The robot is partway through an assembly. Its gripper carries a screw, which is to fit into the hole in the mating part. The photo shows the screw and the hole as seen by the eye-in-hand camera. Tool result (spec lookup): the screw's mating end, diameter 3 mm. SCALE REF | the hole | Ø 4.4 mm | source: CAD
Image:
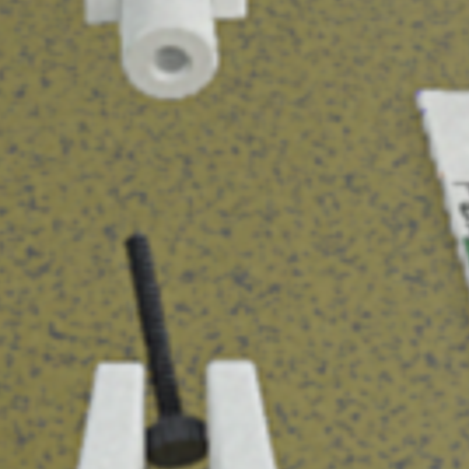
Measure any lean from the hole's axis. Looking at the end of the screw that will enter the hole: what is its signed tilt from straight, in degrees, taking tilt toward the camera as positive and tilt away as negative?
9.8°

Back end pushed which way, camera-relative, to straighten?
Toward the camera.

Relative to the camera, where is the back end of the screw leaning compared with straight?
Away from the camera

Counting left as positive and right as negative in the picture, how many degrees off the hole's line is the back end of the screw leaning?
-6.6°

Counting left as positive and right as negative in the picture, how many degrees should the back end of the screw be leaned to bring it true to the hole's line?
6.6°

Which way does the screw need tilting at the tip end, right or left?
Right

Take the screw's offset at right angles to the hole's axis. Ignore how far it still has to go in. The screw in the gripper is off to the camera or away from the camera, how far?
Away from the camera, 1.0 mm.

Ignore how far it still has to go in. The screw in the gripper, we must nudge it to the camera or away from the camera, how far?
To the camera, 1.0 mm.

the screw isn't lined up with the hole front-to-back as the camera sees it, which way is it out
back, away from the camera

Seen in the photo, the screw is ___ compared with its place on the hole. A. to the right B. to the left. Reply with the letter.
B
